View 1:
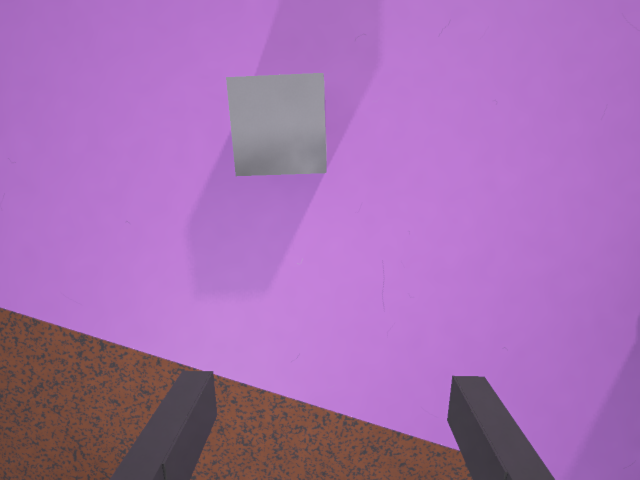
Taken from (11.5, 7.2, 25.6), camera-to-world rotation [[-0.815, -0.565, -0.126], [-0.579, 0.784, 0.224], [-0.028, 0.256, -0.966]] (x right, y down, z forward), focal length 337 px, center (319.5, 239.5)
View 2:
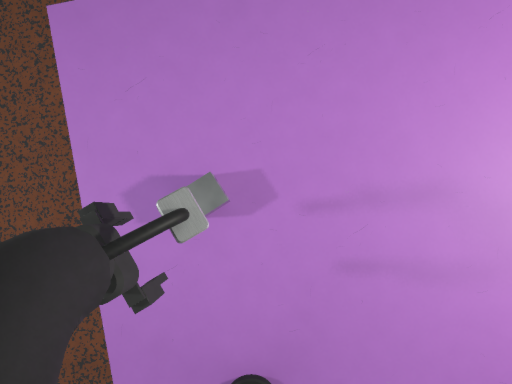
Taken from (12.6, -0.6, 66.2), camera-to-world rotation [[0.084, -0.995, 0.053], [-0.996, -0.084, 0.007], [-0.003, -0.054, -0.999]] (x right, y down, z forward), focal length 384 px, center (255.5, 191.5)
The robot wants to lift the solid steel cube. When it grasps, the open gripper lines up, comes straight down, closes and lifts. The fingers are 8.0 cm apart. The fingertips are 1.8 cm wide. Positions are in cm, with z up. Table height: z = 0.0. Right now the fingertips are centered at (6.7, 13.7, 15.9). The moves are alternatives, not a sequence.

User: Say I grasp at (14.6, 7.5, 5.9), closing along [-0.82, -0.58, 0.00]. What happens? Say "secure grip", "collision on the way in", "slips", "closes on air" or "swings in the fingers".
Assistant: closes on air

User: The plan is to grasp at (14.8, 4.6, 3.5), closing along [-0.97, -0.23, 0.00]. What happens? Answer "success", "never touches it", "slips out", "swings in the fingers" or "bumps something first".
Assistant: slips out

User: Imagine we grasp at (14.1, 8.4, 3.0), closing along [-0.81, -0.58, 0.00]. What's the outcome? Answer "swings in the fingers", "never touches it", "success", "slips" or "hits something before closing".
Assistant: success
